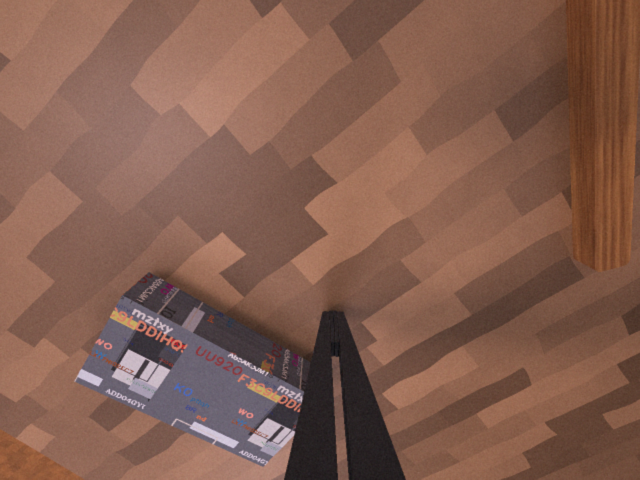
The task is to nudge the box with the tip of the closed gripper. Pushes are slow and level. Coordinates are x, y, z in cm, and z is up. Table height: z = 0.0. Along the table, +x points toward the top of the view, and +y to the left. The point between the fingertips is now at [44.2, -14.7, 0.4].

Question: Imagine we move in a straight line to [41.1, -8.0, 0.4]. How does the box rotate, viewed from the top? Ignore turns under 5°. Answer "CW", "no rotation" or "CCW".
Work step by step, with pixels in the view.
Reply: The push goes from [332, 316] to [229, 356].
In the view, it goes mostly left.
The center of mass is at [209, 375]. Projected to the push's height, it's at [214, 364].
The push's line passes through the center of mass.
Pushing left, through the center of mass, slides it with almost no turn.
Answer: no rotation
